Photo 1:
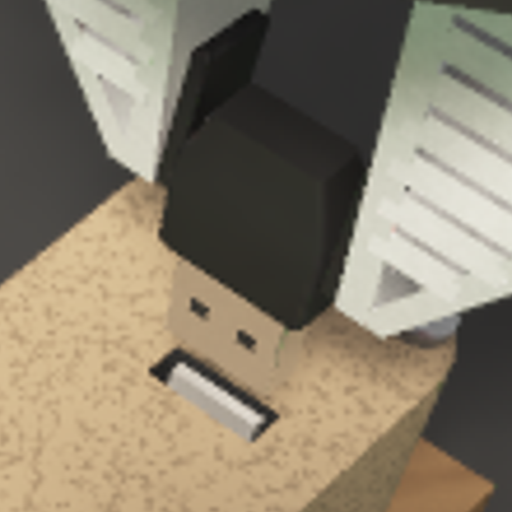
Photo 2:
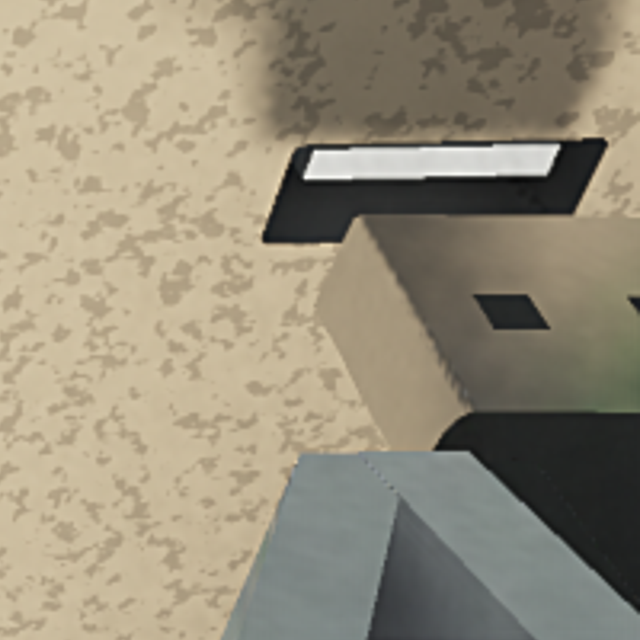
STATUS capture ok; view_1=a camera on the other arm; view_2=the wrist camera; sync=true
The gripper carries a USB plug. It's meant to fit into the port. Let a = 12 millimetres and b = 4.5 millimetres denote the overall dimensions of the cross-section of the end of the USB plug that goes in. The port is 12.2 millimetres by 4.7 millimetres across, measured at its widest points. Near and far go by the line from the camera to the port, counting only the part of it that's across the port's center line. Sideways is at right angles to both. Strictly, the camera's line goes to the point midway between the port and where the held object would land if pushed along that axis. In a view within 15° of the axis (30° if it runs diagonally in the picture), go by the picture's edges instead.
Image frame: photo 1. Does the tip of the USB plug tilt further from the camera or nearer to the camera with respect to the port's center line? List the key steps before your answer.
If it were straight, the USB plug would be seen about 42° from end-on
It's seen about 40° from end-on
Its tail end leans 42 - 40 = 2° nearer to the camera, so its tip points further from the camera
Answer: further
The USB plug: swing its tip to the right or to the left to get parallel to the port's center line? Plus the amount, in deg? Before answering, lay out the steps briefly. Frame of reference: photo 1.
Tip at [228, 349]
20 mm back along its center line: [266, 206]
If it were straight, that would be at [276, 202]
The difference has a component of 8.6 px to the left
At about 11.98 px/mm, that's 8.6 / 11.98 = 0.7 mm
Its tail end leans asin(0.7 / 20) = 2° that way, so its tip points to the right
Answer: left, 2 degrees
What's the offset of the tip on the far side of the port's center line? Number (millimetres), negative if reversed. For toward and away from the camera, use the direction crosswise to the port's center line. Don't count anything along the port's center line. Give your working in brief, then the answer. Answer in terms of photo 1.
Photo 1: tip at [228, 349], port at [213, 393]
Photo 2: tip at [493, 260], port at [431, 192]
Let g be the gap along the axis, d the offset away from photo 1's camera, and s the offset to the right in photo 1
s ≈ 0.0 mm
In photo 1 it looks 4.3 mm out along the axis: 0.65 g + 0.76 d = 4.3
In photo 2 it looks 3.3 mm out along the axis: 0.69 g - 0.68 d + 0.25 s = 3.3
Solving: g = 5.6 mm, d = 0.9 mm
Answer: 0.9
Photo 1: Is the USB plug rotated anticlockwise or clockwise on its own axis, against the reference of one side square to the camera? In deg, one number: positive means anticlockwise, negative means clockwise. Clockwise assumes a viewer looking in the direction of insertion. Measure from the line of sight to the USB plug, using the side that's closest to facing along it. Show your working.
Across its tip, its midline runs from [176, 314] to [280, 386]
Square to the camera, that would run from [163, 335] to [293, 365]
So it's rolled about 28° clockwise
Answer: -28
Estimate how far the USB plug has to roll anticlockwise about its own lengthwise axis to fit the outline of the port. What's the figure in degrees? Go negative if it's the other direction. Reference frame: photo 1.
1
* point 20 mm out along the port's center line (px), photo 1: [259, 252]
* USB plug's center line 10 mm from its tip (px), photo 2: [613, 447]
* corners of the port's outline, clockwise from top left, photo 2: [294, 144], [612, 137], [562, 238], [257, 245]
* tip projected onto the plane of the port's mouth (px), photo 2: [430, 176]
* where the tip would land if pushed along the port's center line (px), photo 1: [215, 387]
